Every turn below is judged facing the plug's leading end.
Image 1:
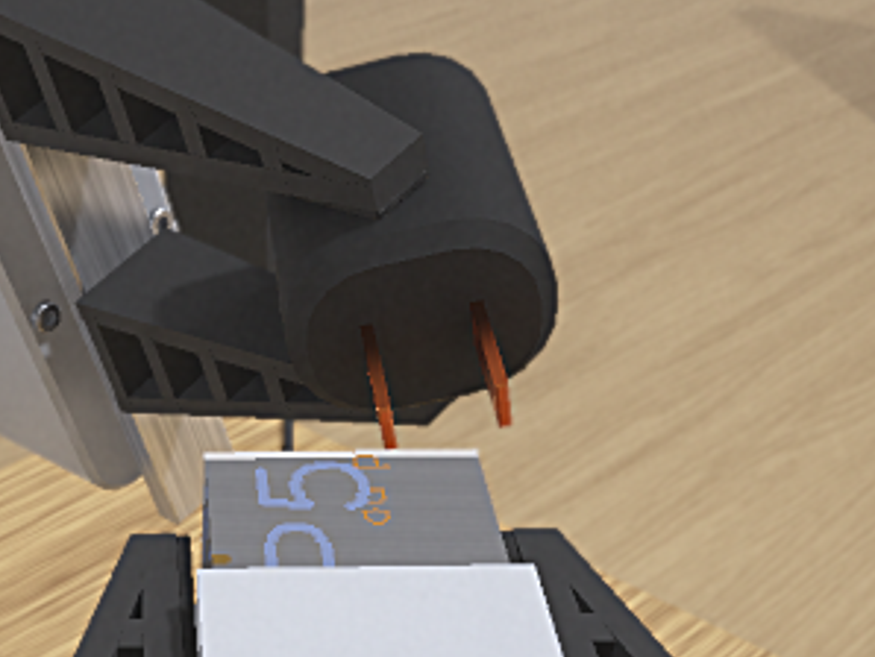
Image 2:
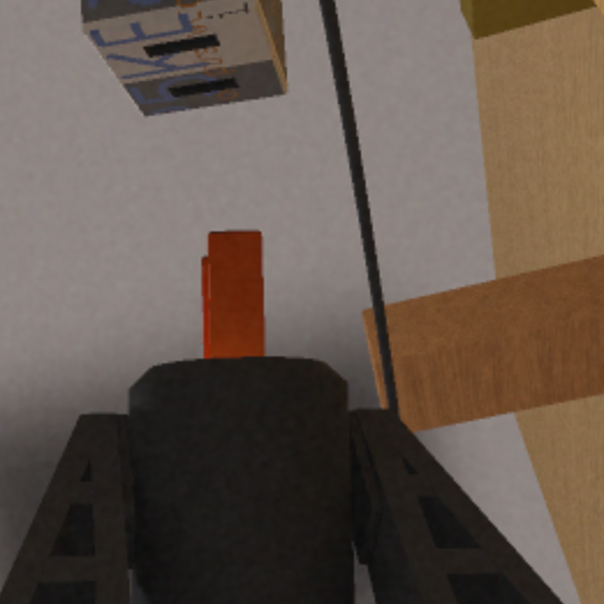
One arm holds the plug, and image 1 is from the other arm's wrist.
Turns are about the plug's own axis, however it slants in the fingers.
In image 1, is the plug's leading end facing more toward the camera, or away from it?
toward
